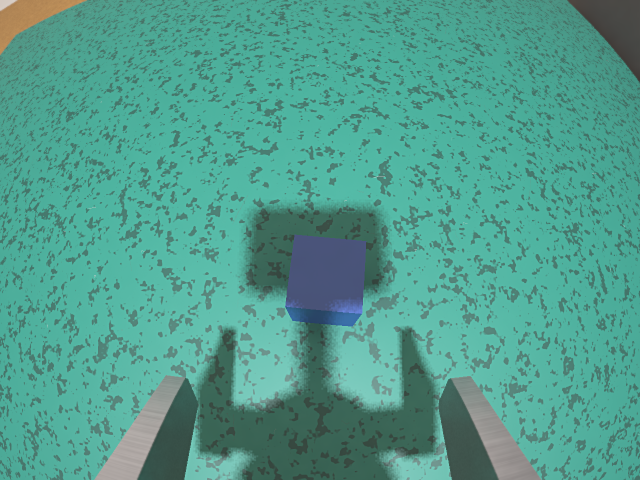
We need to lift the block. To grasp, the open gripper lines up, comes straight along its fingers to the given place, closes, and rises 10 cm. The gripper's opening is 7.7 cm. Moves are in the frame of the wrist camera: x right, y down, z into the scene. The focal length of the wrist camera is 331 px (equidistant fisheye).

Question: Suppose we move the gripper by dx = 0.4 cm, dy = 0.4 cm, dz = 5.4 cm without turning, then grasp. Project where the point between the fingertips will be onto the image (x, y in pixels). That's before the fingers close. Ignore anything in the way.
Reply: (327, 352)

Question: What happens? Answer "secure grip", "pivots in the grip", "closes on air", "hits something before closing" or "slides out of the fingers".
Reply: closes on air
